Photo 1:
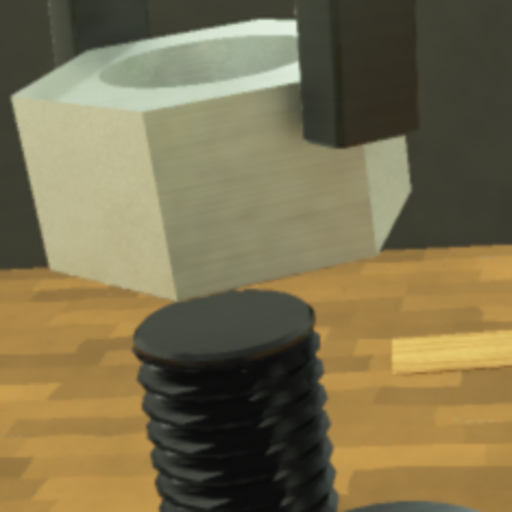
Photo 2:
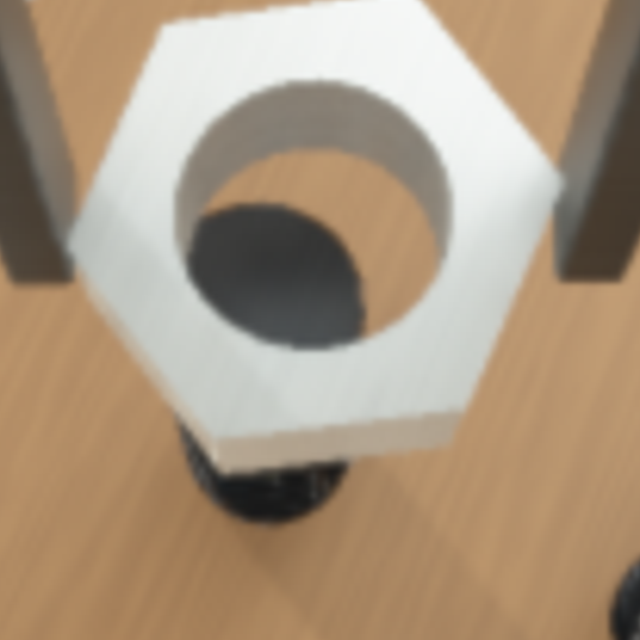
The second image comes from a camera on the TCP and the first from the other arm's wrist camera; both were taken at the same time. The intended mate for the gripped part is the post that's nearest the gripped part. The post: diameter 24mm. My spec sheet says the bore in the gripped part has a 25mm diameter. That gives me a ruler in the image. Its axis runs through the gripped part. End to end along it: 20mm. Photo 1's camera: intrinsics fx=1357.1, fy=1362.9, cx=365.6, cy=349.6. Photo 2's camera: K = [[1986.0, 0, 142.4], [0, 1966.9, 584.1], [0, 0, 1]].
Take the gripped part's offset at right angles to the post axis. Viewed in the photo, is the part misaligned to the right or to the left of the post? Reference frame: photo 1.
Right
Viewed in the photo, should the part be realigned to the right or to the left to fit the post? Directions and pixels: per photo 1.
Left
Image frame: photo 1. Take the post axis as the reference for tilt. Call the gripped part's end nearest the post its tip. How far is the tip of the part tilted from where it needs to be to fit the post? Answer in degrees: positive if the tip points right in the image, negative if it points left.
+2°
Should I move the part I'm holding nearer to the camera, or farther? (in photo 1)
I should move it farther.
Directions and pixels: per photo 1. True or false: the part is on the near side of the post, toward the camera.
True
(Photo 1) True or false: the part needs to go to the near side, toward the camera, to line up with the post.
False
